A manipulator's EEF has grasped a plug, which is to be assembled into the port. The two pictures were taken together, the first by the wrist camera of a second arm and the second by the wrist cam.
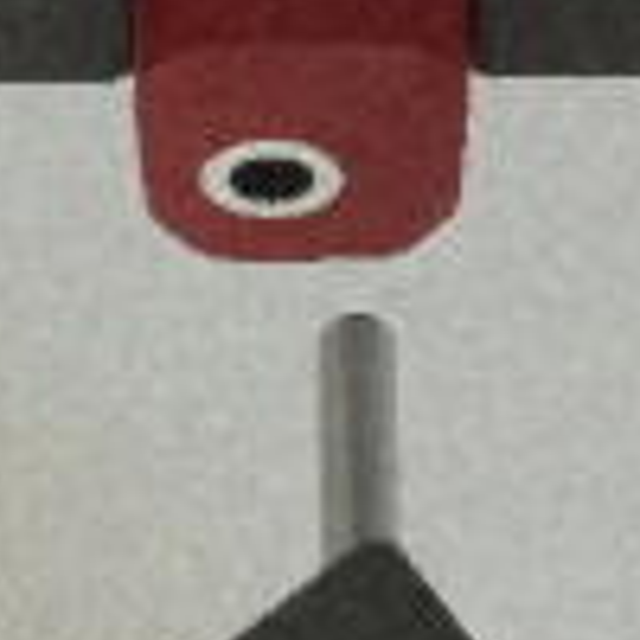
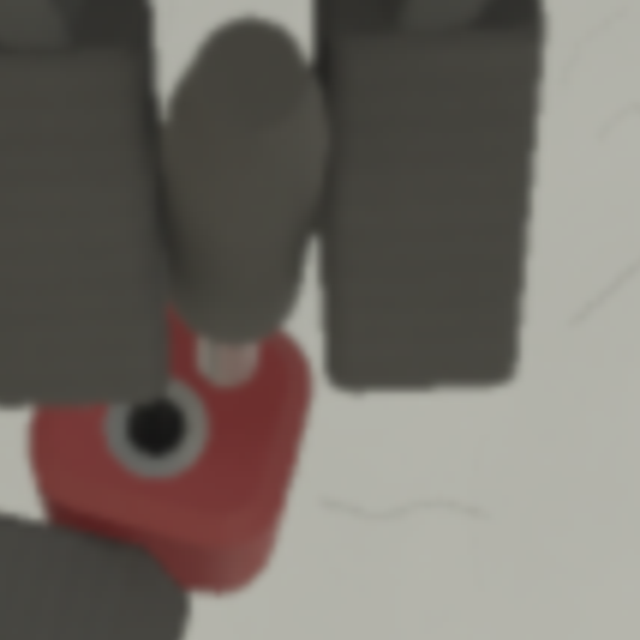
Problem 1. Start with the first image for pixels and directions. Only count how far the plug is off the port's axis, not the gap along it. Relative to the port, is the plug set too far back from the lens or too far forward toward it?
Too far back from the lens, 3.9 mm.
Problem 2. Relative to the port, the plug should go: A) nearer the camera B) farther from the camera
A
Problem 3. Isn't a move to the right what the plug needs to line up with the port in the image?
No
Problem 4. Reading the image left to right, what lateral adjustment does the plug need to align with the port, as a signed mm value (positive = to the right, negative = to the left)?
-4.2 mm
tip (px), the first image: (356, 326)
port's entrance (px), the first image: (271, 179)
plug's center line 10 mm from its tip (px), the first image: (359, 507)
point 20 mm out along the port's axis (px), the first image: (271, 545)
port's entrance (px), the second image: (156, 426)
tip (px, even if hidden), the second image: (227, 358)
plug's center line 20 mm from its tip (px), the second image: (234, 266)
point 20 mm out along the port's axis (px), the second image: (153, 347)
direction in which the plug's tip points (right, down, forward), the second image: [-0.02, 0.03, 1.00]
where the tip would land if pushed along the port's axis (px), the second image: (225, 382)
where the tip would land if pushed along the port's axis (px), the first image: (354, 218)
